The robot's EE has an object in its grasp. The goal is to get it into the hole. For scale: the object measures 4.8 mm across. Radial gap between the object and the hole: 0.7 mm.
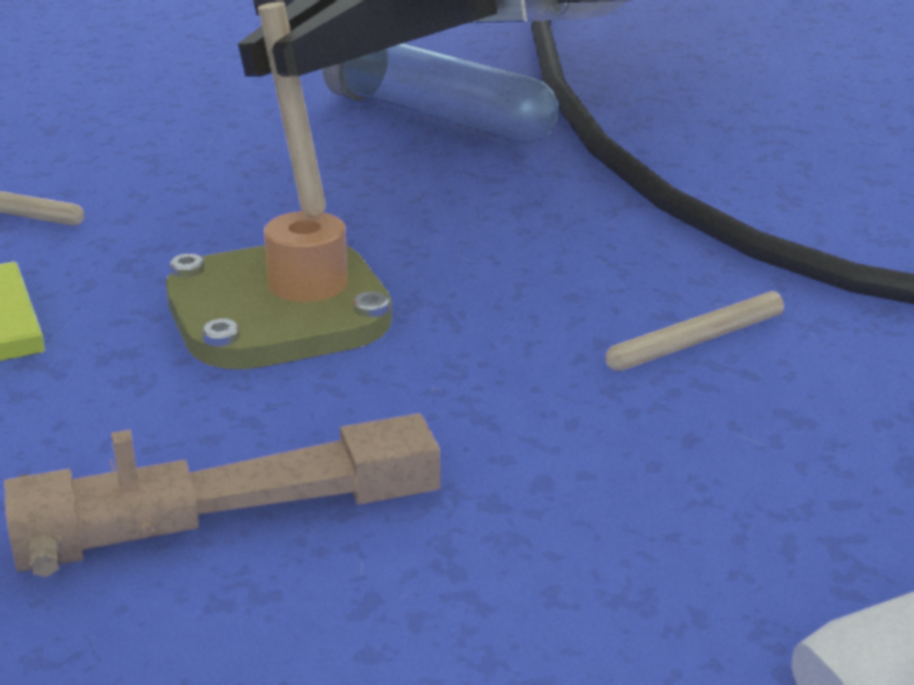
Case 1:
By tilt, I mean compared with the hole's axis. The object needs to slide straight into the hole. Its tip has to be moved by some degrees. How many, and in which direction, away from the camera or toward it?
6 degrees, away from the camera.
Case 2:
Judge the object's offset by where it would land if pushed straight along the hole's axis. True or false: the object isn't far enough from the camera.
False
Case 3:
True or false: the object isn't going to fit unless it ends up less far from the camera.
True
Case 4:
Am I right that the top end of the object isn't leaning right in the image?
Yes
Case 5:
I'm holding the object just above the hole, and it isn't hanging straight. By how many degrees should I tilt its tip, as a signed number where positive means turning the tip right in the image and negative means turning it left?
-8°
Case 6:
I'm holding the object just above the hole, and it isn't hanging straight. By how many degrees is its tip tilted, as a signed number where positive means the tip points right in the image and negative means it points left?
8°
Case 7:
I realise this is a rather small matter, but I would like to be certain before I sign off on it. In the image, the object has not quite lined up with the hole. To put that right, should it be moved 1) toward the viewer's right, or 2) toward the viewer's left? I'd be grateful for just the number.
2
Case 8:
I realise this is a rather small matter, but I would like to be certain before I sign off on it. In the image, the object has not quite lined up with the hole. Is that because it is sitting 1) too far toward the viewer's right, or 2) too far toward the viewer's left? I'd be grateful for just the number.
1
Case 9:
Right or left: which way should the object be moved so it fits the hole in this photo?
left
